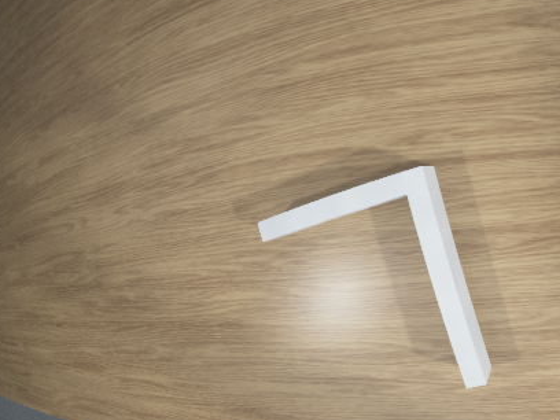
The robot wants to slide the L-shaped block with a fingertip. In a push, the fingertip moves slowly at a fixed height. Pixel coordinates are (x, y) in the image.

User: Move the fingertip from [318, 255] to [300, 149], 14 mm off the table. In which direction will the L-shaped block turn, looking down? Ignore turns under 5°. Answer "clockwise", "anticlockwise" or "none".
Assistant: clockwise
